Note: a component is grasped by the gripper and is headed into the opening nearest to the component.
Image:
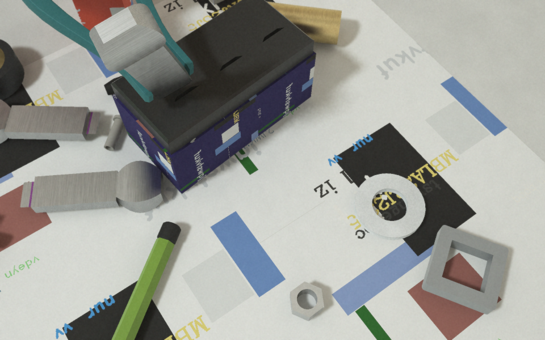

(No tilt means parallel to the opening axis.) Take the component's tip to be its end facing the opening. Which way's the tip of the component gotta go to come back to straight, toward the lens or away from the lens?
Toward
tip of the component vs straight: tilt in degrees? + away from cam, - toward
+16.7°
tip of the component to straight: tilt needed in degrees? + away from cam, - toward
-16.7°
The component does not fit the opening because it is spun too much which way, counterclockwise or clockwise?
clockwise
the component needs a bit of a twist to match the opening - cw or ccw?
ccw
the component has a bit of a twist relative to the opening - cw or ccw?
cw
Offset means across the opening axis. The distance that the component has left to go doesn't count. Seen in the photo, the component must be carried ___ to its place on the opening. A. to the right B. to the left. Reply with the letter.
A
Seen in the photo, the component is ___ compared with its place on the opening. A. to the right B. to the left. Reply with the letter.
B
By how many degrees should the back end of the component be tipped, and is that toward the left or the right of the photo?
12.2°, toward the right.
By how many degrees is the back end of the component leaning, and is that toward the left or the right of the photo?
12.2°, toward the left.
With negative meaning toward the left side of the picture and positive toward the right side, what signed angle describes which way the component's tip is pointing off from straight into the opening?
+12.2°
